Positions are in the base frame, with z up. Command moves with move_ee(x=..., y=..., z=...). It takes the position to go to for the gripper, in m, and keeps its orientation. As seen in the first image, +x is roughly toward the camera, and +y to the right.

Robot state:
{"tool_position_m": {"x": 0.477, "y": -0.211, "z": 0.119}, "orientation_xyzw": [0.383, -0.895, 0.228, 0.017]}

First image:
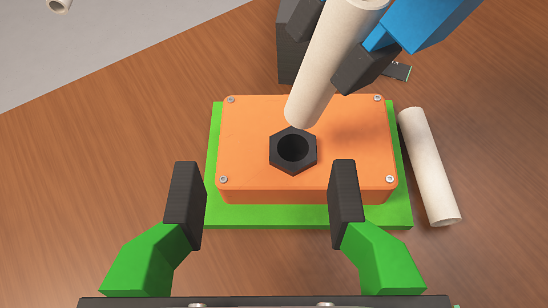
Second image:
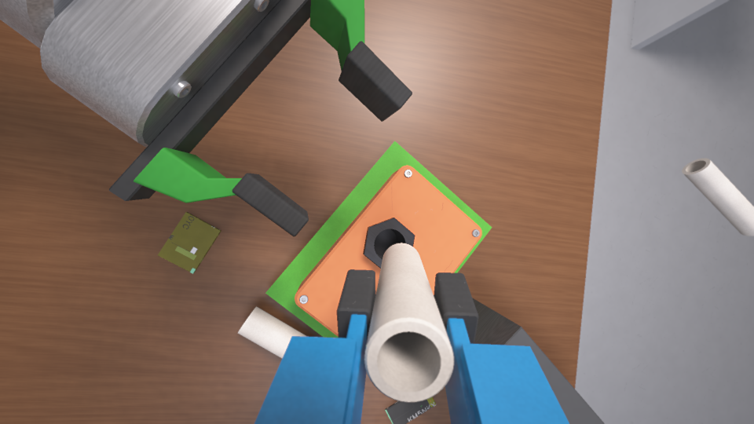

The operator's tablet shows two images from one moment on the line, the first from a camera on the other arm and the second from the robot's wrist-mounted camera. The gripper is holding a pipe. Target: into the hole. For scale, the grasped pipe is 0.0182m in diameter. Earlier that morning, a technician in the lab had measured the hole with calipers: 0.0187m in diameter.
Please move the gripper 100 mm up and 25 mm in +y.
move_ee(x=0.477, y=-0.186, z=0.219)
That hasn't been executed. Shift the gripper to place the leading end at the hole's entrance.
move_ee(x=0.480, y=-0.215, z=0.088)
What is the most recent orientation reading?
[0.383, -0.895, 0.228, 0.017]
